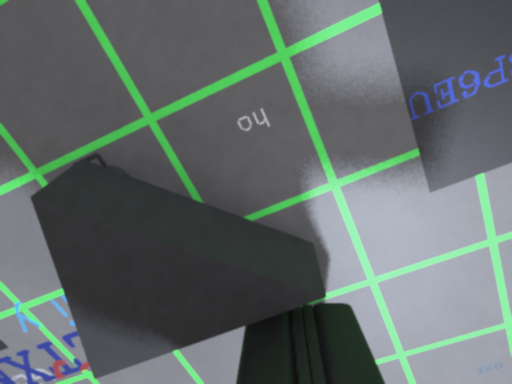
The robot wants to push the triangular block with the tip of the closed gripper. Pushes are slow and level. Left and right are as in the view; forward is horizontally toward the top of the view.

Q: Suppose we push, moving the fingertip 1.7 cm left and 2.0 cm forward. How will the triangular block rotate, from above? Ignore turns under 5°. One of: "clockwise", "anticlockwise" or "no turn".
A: anticlockwise
